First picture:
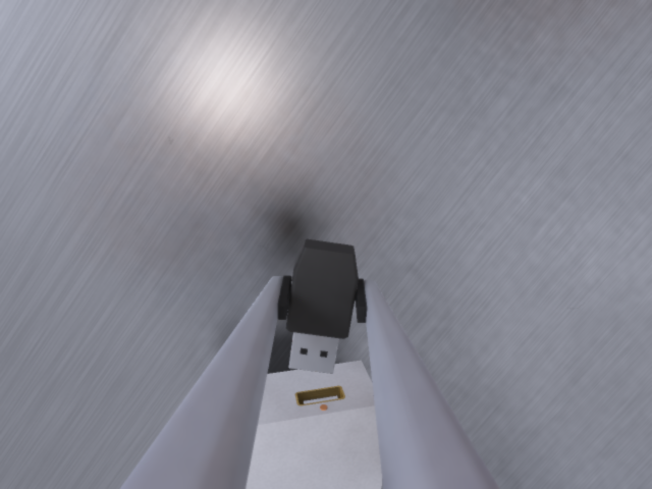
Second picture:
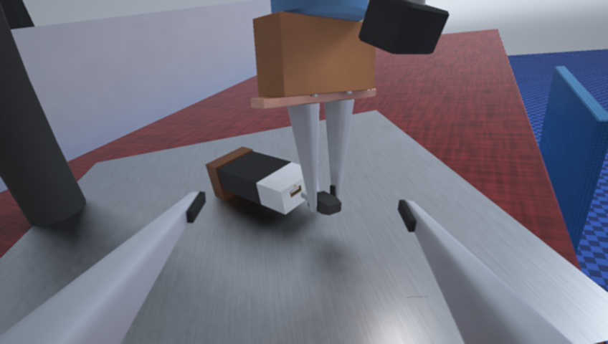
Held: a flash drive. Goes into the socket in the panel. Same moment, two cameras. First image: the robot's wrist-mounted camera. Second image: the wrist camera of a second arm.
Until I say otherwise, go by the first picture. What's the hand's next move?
Tilt the flash drive's back end 10° left and 2° toward the camera, pivoting on its leading end. Twist it 12° counterclockwise, as seen from its back end. Shift the flash drive 2.0 mm right and 0.6 mm away from the camera. Then slide it straight in.

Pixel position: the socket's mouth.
(320,395)

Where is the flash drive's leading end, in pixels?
(311,366)

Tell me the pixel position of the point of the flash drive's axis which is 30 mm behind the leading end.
(327,263)

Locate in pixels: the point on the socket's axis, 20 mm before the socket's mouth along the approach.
(317,332)

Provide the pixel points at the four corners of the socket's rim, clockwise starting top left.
(296,393), (339,386), (343,397), (299,405)

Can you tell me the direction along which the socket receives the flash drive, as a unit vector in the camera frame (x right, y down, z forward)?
[0.03, 0.94, 0.34]

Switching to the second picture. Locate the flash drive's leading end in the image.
(306,192)

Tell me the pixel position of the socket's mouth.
(295,191)

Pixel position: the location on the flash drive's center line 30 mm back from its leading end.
(331,206)

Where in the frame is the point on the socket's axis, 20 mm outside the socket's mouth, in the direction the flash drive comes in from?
(314,197)

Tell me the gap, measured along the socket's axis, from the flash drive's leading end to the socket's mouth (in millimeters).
9.9 mm

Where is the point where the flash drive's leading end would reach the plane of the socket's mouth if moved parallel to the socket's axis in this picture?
(297,189)

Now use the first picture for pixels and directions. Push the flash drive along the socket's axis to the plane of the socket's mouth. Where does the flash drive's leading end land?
(312,397)
